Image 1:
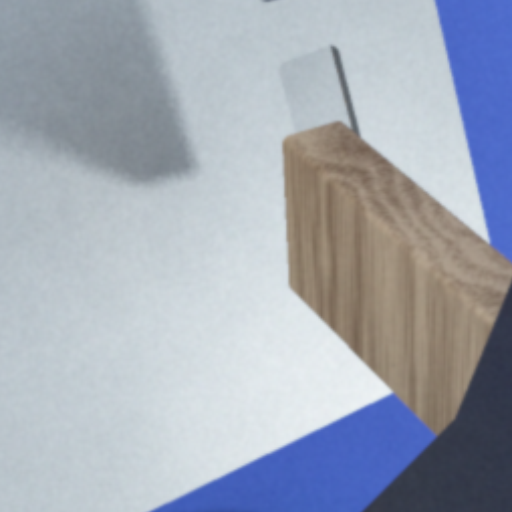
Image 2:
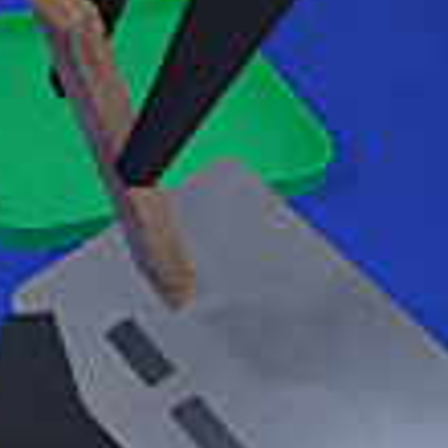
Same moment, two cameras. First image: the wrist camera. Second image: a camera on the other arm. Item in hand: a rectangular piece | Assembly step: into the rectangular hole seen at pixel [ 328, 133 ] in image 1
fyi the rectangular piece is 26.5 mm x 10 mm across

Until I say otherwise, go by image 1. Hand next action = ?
Swing the rectangular piece's rear end 11° up in the image and 11° closer to the camera, pivoting on its tip. Turn it 6° counterclockwise, as seen from its rear end. Move the rectangular piece 11 mm up in the image and 11 mm farther from the camera. Then guide it straight in.
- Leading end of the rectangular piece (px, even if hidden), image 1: (312, 204)
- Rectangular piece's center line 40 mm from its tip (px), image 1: (466, 345)
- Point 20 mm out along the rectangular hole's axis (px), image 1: (386, 156)
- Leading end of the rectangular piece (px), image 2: (168, 283)
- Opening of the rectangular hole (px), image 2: (139, 351)
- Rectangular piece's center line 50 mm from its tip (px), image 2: (120, 159)
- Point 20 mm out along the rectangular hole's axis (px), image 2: (131, 320)
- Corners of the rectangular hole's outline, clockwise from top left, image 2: (102, 333), (129, 315), (177, 371), (149, 389)
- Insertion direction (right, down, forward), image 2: [0.24, 0.51, 0.82]
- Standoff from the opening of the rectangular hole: 25 mm
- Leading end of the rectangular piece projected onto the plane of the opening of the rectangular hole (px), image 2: (177, 324)
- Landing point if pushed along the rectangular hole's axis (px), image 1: (244, 170)
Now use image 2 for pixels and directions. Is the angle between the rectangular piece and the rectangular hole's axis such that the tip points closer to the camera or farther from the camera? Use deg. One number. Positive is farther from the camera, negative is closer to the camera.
-14
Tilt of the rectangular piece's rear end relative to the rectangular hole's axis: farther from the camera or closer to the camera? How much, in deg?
Farther, 14°
